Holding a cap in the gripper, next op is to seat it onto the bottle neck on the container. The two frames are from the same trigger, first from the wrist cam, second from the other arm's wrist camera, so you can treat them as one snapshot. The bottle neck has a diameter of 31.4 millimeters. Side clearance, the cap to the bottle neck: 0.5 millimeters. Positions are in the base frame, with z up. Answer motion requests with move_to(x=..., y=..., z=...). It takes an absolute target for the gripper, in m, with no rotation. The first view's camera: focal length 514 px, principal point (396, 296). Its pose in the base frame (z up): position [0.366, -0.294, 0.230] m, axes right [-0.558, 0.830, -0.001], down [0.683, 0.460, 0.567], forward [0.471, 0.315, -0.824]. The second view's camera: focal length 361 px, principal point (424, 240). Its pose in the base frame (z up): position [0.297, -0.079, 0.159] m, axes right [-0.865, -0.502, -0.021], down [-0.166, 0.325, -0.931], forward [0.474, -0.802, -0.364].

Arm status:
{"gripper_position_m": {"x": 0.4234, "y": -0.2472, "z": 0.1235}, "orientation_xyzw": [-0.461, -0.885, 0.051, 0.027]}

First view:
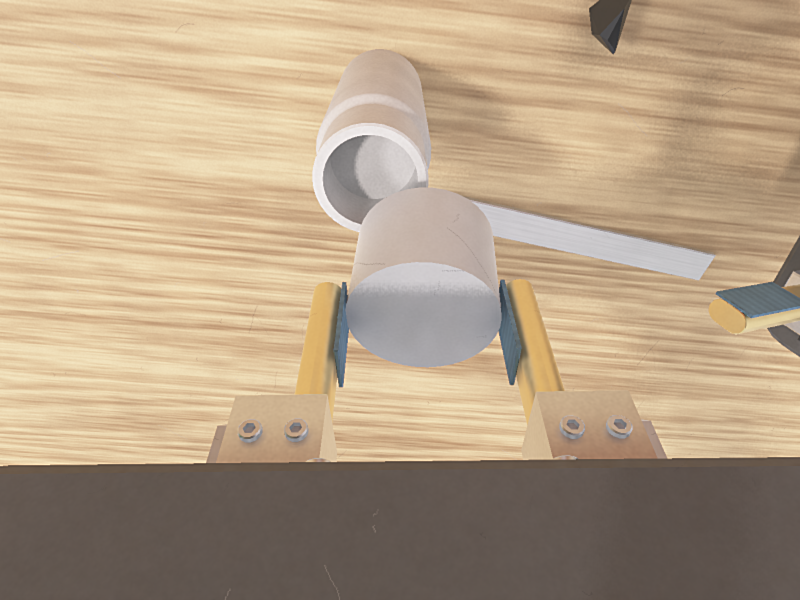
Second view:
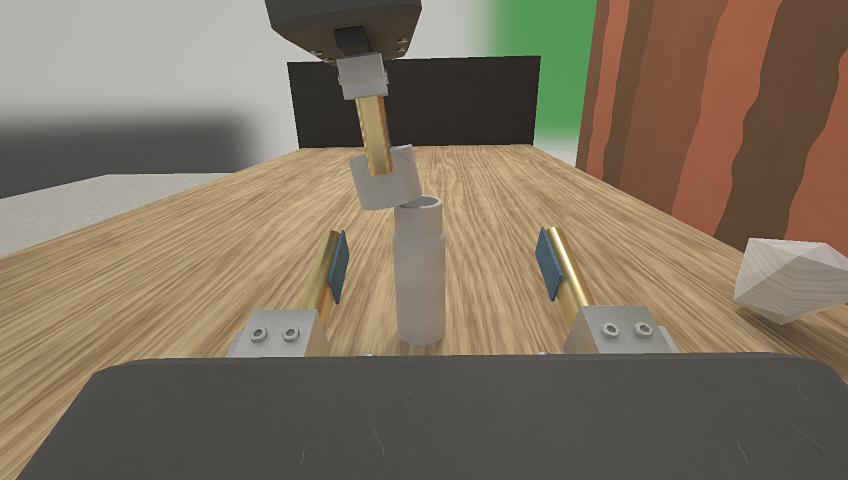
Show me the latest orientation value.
[-0.461, -0.885, 0.051, 0.027]

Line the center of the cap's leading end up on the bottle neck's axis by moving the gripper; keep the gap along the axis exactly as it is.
move_to(x=0.4186, y=-0.2687, z=0.1235)
